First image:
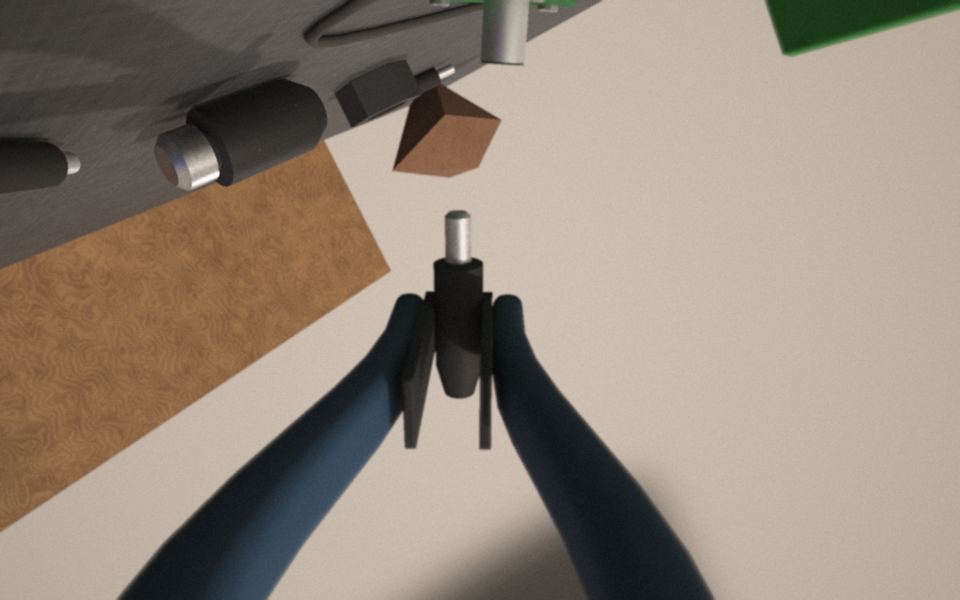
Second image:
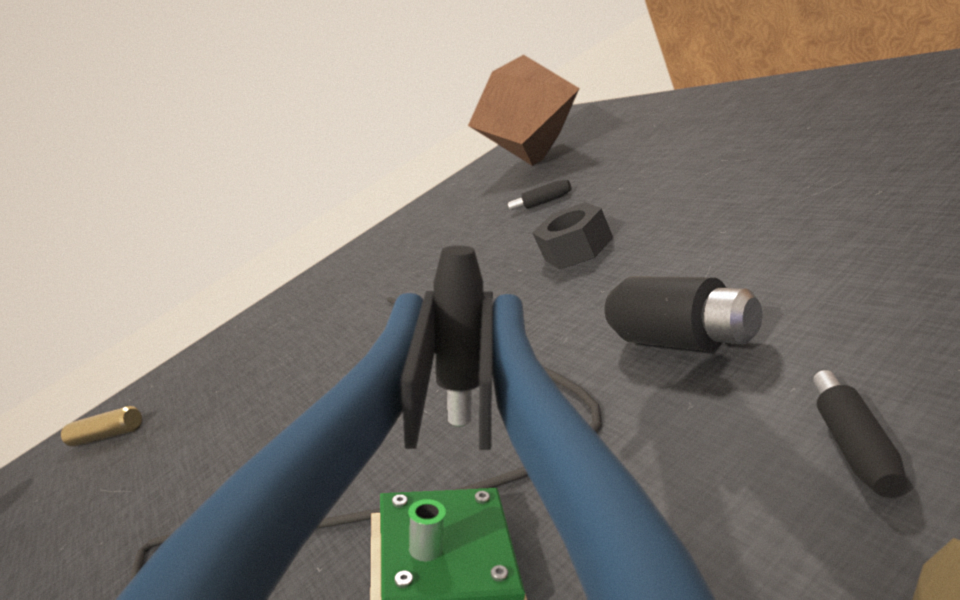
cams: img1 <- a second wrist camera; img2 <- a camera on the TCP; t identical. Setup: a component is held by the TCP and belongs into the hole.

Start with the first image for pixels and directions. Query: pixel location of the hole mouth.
(502, 63)

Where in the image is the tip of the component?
(457, 212)

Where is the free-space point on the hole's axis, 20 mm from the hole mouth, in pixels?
(495, 167)

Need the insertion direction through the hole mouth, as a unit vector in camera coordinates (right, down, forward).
[0.06, -0.93, -0.35]

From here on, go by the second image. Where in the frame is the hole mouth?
(427, 511)

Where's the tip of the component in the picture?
(459, 422)

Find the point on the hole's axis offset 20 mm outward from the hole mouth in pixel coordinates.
(429, 444)

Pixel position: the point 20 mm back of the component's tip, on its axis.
(459, 343)

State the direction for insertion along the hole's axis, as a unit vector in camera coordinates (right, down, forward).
[-0.06, 0.93, 0.37]

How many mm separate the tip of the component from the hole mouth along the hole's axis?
29 mm

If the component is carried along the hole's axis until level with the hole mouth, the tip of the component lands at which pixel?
(454, 522)

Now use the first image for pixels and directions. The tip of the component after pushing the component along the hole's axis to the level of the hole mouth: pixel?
(464, 62)

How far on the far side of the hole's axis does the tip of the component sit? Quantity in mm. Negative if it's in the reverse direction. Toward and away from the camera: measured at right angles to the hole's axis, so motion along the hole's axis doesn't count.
-3

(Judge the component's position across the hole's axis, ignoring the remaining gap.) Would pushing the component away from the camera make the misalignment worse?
No

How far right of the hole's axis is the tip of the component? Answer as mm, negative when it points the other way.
-7

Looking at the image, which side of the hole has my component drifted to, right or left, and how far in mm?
Left, 7 mm

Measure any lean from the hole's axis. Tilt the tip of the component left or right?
Right

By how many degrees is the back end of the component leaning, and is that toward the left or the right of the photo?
3°, toward the right.

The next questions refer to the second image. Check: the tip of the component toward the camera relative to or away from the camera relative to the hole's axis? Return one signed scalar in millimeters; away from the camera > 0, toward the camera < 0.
-4

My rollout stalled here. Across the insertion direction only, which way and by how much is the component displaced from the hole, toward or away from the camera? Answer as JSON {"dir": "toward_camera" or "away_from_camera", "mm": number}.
{"dir": "toward_camera", "mm": 4}

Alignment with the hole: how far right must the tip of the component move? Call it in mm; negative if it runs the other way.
-7
